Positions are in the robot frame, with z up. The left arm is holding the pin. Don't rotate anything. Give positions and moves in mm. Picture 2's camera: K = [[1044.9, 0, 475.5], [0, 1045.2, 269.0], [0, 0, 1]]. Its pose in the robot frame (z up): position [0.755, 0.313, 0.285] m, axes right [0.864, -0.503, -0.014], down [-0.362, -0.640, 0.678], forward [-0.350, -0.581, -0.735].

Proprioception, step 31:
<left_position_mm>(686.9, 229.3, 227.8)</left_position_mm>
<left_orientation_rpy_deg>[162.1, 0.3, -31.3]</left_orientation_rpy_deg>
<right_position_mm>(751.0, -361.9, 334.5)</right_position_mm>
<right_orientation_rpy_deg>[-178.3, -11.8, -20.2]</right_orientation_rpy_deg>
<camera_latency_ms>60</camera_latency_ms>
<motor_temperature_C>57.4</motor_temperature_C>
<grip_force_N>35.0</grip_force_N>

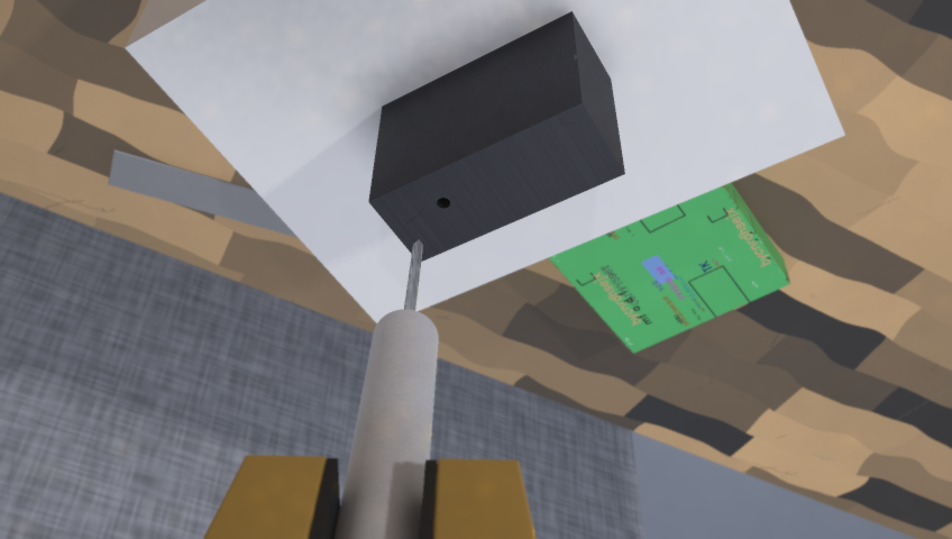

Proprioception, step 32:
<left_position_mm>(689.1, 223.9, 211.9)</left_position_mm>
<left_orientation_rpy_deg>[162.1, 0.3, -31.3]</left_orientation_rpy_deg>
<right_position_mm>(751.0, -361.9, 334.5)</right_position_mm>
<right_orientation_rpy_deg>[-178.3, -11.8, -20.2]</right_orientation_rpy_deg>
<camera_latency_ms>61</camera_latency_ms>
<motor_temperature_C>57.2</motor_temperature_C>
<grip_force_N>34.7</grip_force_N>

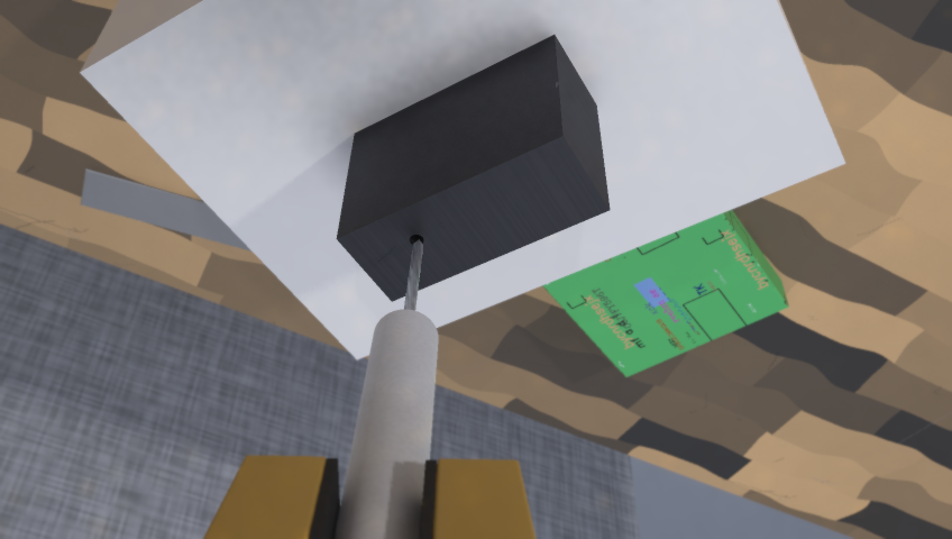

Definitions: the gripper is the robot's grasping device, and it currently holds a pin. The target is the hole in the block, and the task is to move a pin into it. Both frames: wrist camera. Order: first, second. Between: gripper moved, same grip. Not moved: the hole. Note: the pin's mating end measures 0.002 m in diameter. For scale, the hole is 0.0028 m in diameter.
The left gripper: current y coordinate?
223.9 mm

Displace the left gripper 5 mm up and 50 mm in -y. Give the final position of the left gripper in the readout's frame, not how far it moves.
(689.1, 173.9, 216.9)

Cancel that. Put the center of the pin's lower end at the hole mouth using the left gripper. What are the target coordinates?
(688.6, 224.0, 211.7)

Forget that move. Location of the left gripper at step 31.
(686.9, 229.3, 227.8)
